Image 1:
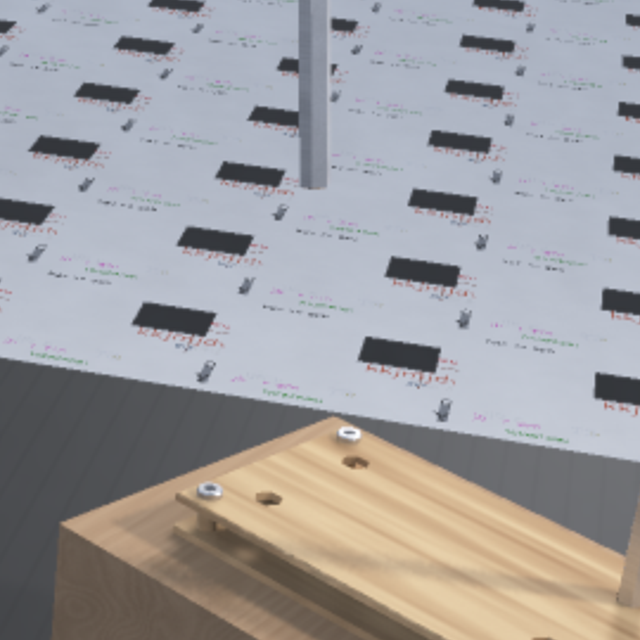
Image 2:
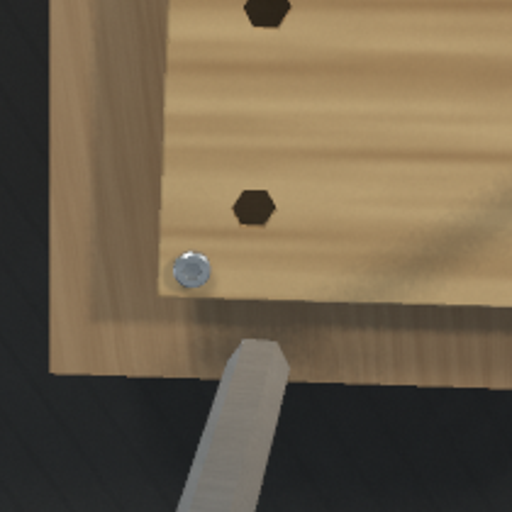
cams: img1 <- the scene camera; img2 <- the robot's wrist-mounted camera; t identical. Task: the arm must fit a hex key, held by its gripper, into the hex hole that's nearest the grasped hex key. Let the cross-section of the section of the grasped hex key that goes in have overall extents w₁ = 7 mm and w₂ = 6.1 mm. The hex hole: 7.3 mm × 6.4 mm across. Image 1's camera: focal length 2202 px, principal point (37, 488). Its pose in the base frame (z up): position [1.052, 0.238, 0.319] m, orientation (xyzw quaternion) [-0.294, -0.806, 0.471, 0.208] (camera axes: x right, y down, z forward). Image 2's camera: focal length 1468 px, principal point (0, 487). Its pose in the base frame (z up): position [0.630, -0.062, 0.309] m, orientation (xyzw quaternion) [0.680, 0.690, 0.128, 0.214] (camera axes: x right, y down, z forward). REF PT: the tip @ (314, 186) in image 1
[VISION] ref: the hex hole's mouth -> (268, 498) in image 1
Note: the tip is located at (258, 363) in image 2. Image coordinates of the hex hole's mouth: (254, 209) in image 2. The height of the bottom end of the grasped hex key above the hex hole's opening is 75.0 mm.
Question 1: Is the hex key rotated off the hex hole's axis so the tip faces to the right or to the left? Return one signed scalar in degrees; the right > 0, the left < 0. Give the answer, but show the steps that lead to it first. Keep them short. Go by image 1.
Tip at (314, 186)
30 mm back along its center line: (314, 48)
If it were straight, that would be at (331, 52)
The difference has a component of 17.3 px to the left
At about 4.74 px/mm, that's 17.3 / 4.74 = 3.6 mm
Its back end leans asin(3.6 / 30) = 7° that way, so its tip points to the right
So: 7
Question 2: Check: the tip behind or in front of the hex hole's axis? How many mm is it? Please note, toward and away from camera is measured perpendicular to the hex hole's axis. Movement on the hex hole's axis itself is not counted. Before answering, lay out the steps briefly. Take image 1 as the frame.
Image 1: tip at (314, 186), hex hole at (268, 498)
Image 2: tip at (258, 363), hex hole at (254, 209)
Let g be the gap along the axis, d the offset away from image 1's camera, and s the offset to the right in image 1
s ≈ 1.8 mm
In image 1 it looks 68.9 mm out along the axis: 0.88 g + 0.47 d = 68.9
In image 2 it looks 17.0 mm out along the axis: 0.3 g - 0.83 d - 0.48 s = 17.0
Solving: g = 75.3 mm, d = 5.7 mm
So: behind, 5.7 mm
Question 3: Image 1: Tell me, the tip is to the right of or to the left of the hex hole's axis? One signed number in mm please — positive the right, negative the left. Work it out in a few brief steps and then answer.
Tip at (314, 186), hex hole at (268, 498)
Gap along the axis ≈ 75.0 mm
Pushed straight in, it lands at (277, 488)
Its miss has a component of 7.8 px to the right
Scale that way ≈ 4.31 px/mm
Offset = 7.8 / 4.31 = 1.8 mm
So: 1.8
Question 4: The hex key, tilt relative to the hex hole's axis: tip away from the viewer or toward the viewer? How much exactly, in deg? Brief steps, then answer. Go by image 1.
If it were straight, the hex key would be seen about 70° from end-on
It's seen about 75° from end-on
Its back end leans 75 - 70 = 5° away from the viewer, so its tip points toward the viewer
So: toward, 5°
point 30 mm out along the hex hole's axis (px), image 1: (282, 382)
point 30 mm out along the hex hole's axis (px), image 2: (260, 273)
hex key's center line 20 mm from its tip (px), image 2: (236, 441)
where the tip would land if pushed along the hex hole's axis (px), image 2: (243, 176)
